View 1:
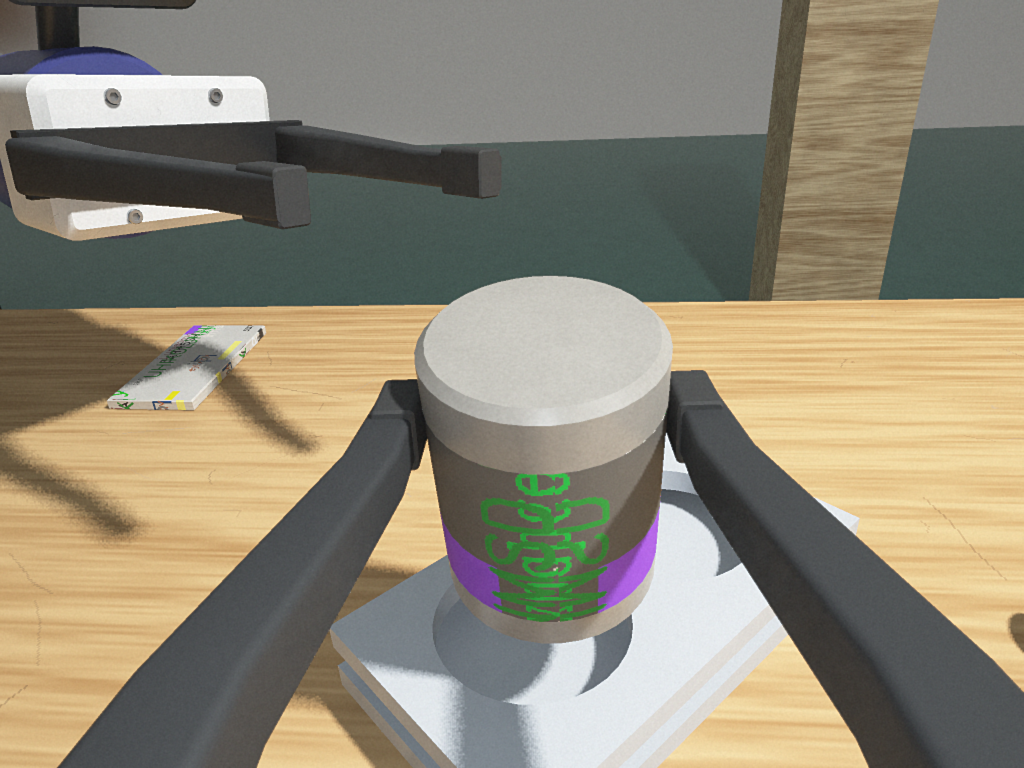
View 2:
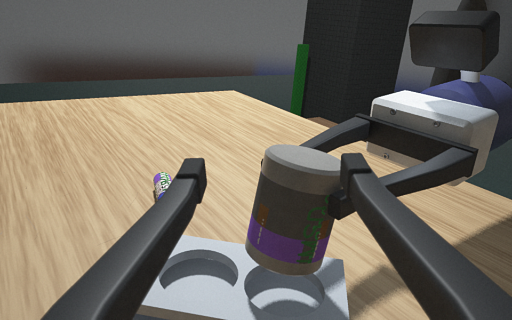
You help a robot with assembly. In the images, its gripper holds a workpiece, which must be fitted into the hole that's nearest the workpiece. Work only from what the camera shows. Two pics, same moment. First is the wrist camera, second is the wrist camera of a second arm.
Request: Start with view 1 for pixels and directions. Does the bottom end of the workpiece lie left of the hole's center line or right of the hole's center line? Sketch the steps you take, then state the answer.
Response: Leading end at (551, 559), hole at (532, 619)
Gap along the axis ≈ 20.1 mm
Pushed straight in, it lands at (553, 621)
Its miss has a component of 21.5 px right
Scale that way ≈ 4.02 px/mm
Offset = 21.5 / 4.02 = 5.3 mm
=> Right
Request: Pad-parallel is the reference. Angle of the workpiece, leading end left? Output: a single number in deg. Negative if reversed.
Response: -1
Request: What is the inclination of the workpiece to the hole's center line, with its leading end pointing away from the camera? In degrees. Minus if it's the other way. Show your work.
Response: Leading end at (551, 559)
50 mm back along its center line: (544, 391)
If it were straight, that would be at (546, 371)
The difference has a component of 17.4 px closer to the camera
At about 2.41 px/mm, that's 17.4 / 2.41 = 7.2 mm
Its upper end leans asin(7.2 / 50) = 8° that way, so its leading end points farther from the camera
=> +8
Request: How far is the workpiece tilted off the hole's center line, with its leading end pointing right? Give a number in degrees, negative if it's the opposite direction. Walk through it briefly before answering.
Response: Leading end at (551, 559)
50 mm back along its center line: (544, 391)
If it were straight, that would be at (546, 371)
The difference has a component of 3.4 px left
At about 5.03 px/mm, that's 3.4 / 5.03 = 0.7 mm
Its upper end leans asin(0.7 / 50) = 1° that way, so its leading end points right
=> +1
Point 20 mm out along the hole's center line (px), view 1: (529, 557)
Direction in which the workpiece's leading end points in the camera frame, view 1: [0.06, 0.80, 0.60]
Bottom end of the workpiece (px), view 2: (282, 254)
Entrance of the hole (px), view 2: (284, 286)
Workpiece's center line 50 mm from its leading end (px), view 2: (301, 178)
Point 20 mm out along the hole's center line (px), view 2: (287, 259)
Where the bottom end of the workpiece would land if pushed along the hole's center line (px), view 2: (279, 281)
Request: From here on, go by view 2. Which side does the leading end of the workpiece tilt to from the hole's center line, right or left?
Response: Left
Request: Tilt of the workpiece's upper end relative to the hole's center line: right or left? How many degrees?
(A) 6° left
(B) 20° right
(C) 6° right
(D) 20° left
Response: C
